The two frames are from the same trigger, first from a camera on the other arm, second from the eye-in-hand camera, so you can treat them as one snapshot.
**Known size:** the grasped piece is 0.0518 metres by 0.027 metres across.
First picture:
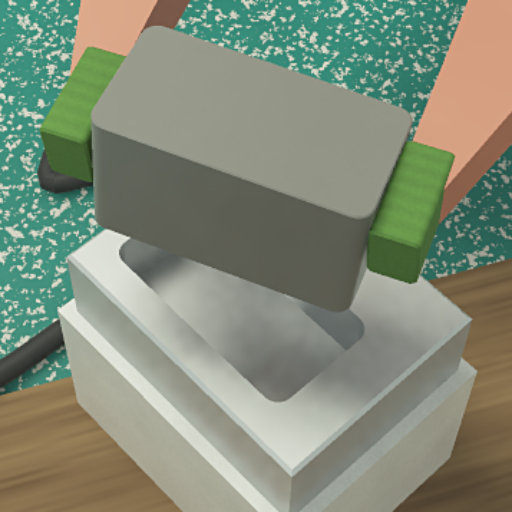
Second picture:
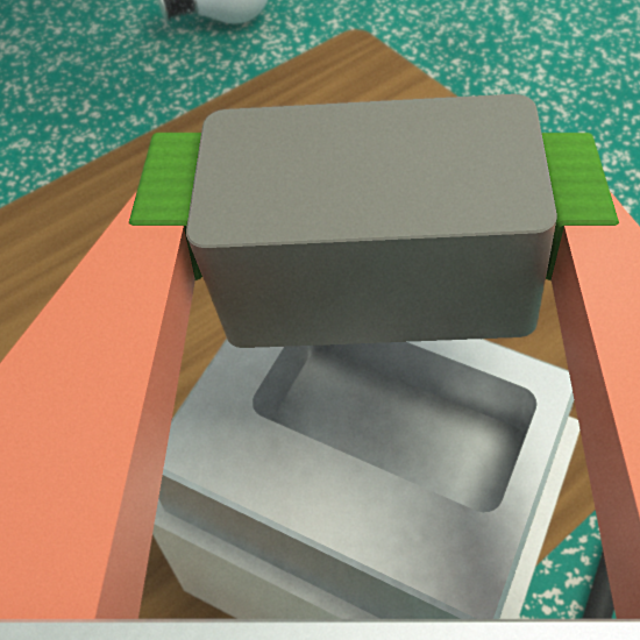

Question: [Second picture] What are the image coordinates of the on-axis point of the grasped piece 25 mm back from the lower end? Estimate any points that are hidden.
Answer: [370, 182]
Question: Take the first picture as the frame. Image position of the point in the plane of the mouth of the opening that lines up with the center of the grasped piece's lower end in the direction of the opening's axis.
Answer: [241, 312]
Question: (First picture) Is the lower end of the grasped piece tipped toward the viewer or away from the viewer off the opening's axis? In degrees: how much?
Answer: Toward, 2°
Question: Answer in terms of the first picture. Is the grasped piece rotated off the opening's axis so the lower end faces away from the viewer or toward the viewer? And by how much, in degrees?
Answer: Toward, 2°
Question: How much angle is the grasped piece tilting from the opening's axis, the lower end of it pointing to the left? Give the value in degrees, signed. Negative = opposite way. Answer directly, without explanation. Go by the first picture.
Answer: 4
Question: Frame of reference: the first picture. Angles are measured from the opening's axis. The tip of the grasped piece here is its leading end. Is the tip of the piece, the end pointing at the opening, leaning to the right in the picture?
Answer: No
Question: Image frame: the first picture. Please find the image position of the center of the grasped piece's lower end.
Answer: [242, 217]
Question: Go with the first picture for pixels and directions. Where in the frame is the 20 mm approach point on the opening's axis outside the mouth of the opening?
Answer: [240, 237]
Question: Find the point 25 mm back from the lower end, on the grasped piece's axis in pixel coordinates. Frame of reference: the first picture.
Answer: [252, 131]
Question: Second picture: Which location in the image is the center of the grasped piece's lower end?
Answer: [379, 274]
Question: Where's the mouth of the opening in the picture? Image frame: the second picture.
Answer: [393, 401]
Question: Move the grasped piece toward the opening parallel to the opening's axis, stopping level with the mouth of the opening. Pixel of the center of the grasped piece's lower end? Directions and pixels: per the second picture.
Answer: [380, 378]
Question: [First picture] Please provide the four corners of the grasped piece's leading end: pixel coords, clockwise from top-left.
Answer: [147, 125], [391, 211], [346, 317], [88, 223]
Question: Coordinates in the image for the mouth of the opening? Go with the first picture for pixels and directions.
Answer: [240, 289]
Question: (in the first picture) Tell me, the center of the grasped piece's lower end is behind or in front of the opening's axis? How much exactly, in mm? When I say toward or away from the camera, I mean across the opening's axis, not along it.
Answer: In front, 5.7 mm
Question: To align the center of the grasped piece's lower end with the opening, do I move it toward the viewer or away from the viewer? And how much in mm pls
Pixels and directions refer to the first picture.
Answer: Away, 5.7 mm
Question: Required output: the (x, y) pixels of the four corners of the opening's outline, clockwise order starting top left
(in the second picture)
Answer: [309, 304], [541, 393], [495, 519], [245, 409]
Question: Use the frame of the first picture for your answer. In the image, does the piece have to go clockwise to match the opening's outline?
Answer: Yes.
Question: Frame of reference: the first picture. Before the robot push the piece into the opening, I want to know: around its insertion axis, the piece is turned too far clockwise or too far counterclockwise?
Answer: Too far counterclockwise
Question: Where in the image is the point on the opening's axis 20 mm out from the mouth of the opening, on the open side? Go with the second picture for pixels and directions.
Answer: [394, 347]
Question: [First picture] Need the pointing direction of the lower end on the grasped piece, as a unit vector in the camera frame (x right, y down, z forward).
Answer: [-0.09, 0.57, 0.81]
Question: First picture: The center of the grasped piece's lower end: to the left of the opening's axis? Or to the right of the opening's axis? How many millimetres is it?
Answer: Right, 0.4 mm
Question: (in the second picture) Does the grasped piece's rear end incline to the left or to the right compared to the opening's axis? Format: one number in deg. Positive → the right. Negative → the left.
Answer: -3
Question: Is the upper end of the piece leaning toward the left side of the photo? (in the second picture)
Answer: Yes
